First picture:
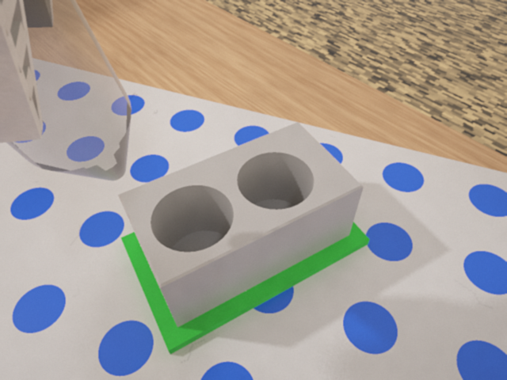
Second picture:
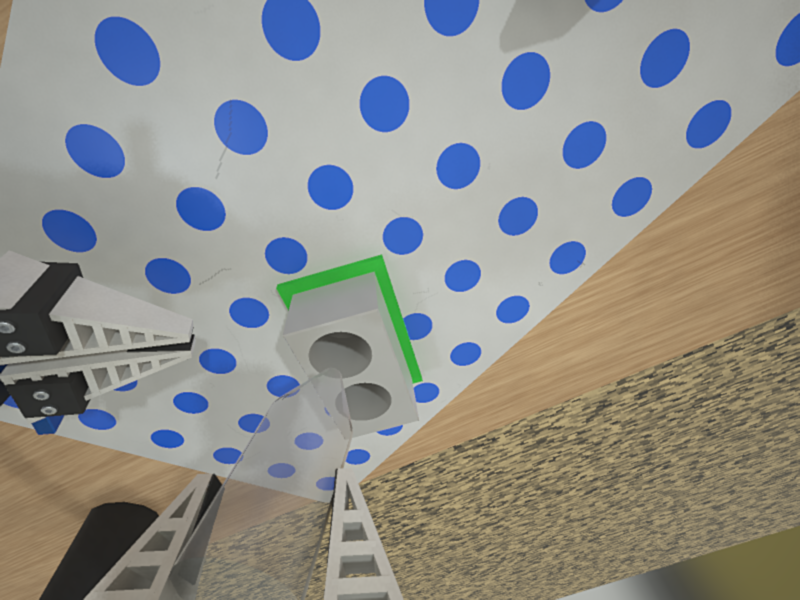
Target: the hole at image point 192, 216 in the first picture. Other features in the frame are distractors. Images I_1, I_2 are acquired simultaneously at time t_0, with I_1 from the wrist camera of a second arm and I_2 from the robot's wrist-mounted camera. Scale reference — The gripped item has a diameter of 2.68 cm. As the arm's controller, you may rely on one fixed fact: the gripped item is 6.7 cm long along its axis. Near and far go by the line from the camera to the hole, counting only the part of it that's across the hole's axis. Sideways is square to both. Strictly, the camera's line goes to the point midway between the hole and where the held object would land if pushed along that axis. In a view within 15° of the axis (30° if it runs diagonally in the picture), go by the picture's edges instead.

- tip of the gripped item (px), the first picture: (114, 170)
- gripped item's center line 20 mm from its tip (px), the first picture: (82, 130)
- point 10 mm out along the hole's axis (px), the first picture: (188, 198)
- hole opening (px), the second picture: (340, 356)
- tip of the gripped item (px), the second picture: (332, 375)
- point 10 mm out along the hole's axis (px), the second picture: (340, 371)
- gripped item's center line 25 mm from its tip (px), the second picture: (308, 428)
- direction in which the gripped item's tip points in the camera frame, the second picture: [0.12, -0.45, 0.89]
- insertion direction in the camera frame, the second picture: [-0.11, -0.55, 0.83]
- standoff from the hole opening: 29.6 mm
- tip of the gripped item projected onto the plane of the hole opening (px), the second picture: (335, 325)
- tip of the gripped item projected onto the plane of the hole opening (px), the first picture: (139, 229)
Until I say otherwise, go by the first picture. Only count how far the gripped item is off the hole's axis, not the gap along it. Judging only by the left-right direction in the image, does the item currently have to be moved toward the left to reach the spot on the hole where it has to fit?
No
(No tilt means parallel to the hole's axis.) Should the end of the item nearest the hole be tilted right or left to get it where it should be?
left
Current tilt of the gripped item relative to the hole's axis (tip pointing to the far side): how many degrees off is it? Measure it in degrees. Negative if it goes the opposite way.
+12
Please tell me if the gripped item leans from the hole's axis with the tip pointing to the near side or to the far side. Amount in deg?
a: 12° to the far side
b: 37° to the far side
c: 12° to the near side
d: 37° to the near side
a
